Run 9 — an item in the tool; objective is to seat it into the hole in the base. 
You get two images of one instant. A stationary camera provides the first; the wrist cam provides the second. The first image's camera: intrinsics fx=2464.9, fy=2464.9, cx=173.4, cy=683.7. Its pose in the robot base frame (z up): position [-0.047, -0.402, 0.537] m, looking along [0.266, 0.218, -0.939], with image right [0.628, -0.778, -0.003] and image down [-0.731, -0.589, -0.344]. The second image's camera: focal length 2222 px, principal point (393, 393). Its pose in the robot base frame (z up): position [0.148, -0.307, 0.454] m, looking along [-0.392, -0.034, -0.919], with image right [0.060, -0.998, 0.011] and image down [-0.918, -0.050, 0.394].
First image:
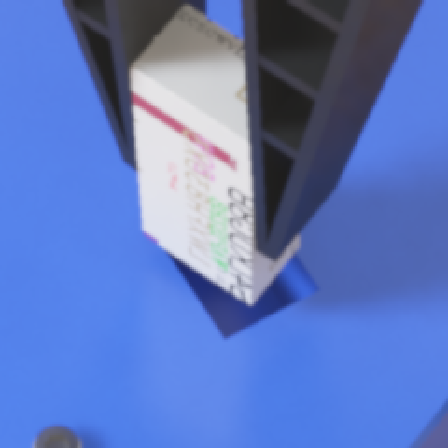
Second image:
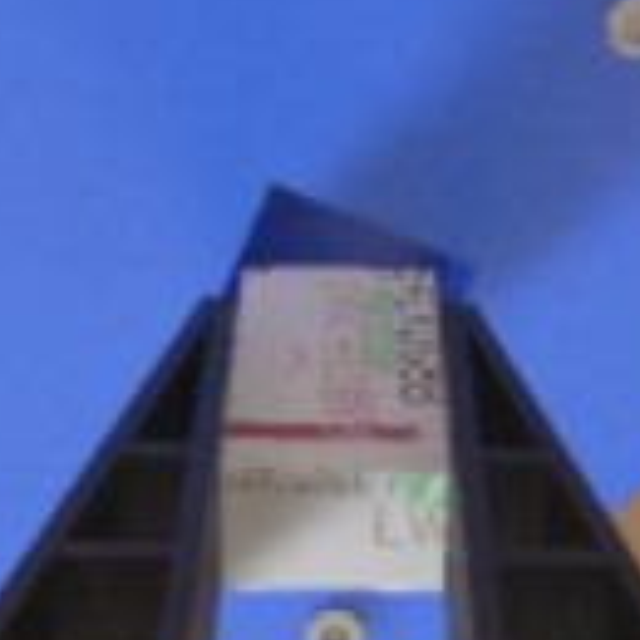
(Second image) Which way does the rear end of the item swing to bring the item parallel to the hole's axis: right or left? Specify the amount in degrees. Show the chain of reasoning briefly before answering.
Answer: Tip at (338, 320)
30 mm back along its center line: (335, 480)
If it were straight, that would be at (333, 464)
The difference has a component of 2.0 px right
At about 13.18 px/mm, that's 2.0 / 13.18 = 0.2 mm
Its rear end leans asin(0.2 / 30) = 0° that way
Answer: 0 deg
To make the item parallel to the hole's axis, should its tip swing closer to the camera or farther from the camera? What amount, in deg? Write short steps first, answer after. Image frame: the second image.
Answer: Tip at (338, 320)
30 mm back along its center line: (335, 480)
If it were straight, that would be at (333, 464)
The difference has a component of 16.5 px farther from the camera
At about 11.93 px/mm, that's 16.5 / 11.93 = 1.4 mm
Its rear end leans asin(1.4 / 30) = 3° that way, so its tip points closer to the camera
Answer: Farther, 3 deg
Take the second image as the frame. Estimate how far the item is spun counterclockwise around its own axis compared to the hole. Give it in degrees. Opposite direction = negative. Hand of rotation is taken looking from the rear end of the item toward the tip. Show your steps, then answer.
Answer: Across its tip, its midline runs from (245, 318) to (431, 322)
Matched to the hole, that would run from (252, 285) to (422, 354)
So it's rolled about 23° counterclockwise
Answer: +23
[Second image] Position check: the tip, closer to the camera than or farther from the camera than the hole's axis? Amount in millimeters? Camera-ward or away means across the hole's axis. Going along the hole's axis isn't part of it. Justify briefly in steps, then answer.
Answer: The second image: tip at (338, 320), hole at (345, 291)
The first image: tip at (221, 240), hole at (230, 252)
Let g be the gap along the axis, d the offset away from the second image's camera, and s the offset to the right in the second image
s ≈ -0.6 mm
In the second image it looks 2.5 mm out along the axis: 0.35 g + 0.94 d = 2.5
In the first image it looks 1.3 mm out along the axis: 0.5 g - 0.71 d - 0.5 s = 1.3
Solving: g = 3.8 mm, d = 1.3 mm
Answer: Farther, 1.3 mm
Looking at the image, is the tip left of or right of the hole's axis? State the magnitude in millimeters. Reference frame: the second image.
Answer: Left, 0.6 mm
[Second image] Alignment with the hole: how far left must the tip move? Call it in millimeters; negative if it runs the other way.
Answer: -0.6
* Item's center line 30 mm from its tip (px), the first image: (219, 111)
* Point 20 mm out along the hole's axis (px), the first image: (233, 165)
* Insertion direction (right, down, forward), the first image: [0.00, 0.34, 0.94]
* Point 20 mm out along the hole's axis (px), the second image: (343, 378)
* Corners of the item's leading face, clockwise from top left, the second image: (245, 266), (433, 270), (429, 373), (245, 369)
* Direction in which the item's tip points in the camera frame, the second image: [-0.01, -0.44, 0.90]
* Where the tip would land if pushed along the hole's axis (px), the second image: (338, 304)
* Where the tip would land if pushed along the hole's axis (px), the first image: (220, 256)
